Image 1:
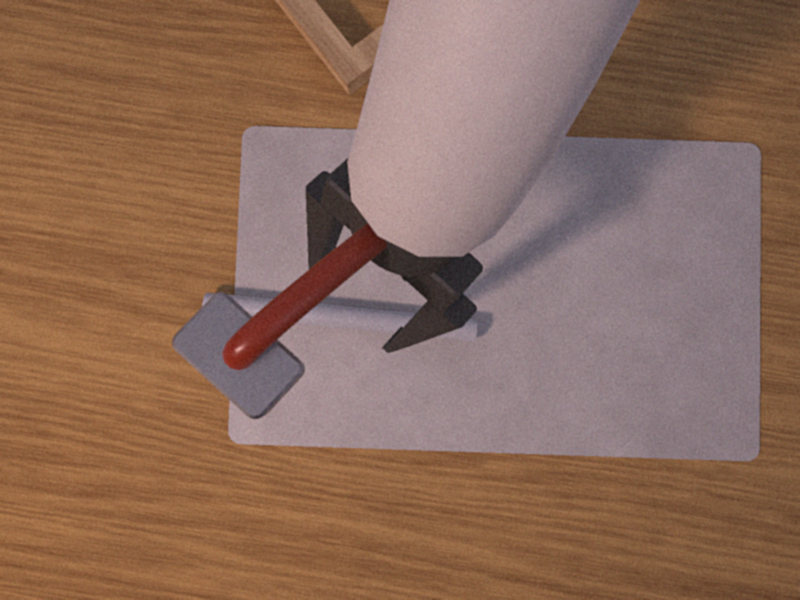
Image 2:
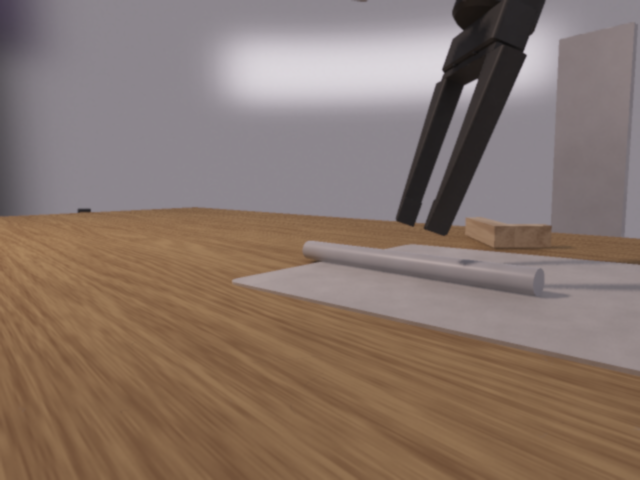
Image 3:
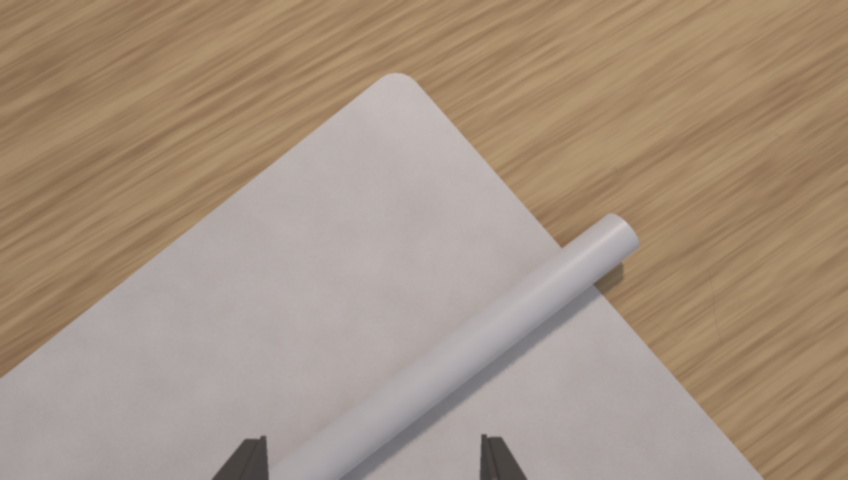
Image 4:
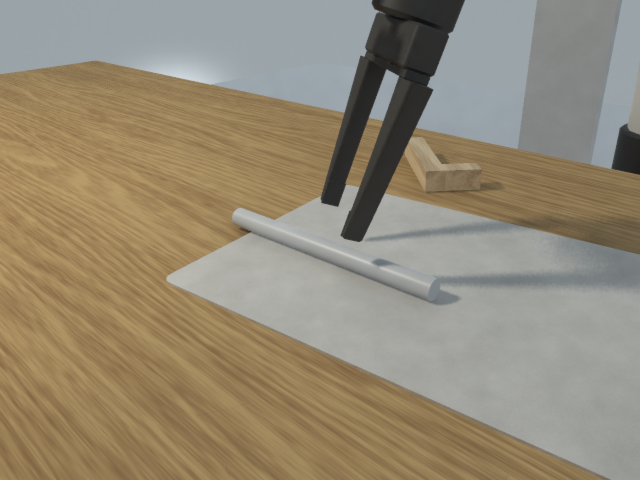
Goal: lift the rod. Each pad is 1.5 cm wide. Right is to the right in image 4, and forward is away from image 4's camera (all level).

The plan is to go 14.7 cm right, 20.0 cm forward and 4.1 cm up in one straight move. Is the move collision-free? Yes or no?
Yes
